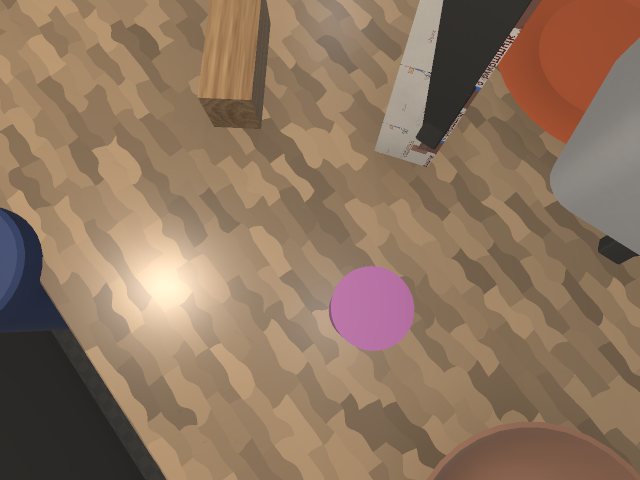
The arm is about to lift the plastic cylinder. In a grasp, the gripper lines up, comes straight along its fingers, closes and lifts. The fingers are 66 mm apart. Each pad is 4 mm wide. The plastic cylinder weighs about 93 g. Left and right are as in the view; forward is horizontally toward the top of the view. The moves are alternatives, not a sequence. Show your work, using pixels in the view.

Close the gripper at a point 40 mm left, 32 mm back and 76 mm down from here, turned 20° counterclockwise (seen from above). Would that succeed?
Open fingertips: (319, 279) and (439, 311)
Their height above the table: 60 mm
Way in: clear.
The fingers overlap it by 21 mm from their tips.
Width at the pads: 38 mm
Once gripped, the pads press on it about 20° from head-on.
Weight: about 93 g
Center of mass: (364, 309)
The pads can hold that.
Answer: Yes

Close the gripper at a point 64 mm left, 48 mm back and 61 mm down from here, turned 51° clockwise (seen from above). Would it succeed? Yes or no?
Open fingertips: (330, 260) and (340, 397)
Their height above the table: 76 mm
Way in: clear.
The fingers overlap it by 5 mm from their tips.
They only catch its edge, so the first finger pushes it aside.
Answer: No

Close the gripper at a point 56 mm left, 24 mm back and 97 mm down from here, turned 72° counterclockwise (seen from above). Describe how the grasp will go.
Open fingertips: (302, 318) and (389, 250)
Their height above the table: 39 mm
Way in: clear.
The fingers overlap it by 10 mm from their tips.
They meet a corner or a slope.
That's too steep for friction to hold.
Answer: It slips out as the fingers close.

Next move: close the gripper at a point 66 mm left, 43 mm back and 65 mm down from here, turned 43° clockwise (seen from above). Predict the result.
Open fingertips: (317, 252) and (346, 382)
Their height above the table: 72 mm
Way in: clear.
The fingers overlap it by 9 mm from their tips.
They meet a corner or a slope.
That's too steep for friction to hold.
Answer: It slips out of the fingers as they lift.

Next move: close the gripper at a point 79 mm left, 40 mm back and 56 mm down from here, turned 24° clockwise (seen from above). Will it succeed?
Open fingertips: (270, 252) and (339, 370)
Their height above the table: 80 mm
Way in: clear.
Between the pads: nothing. They close 6 mm to the side of it.
Answer: No
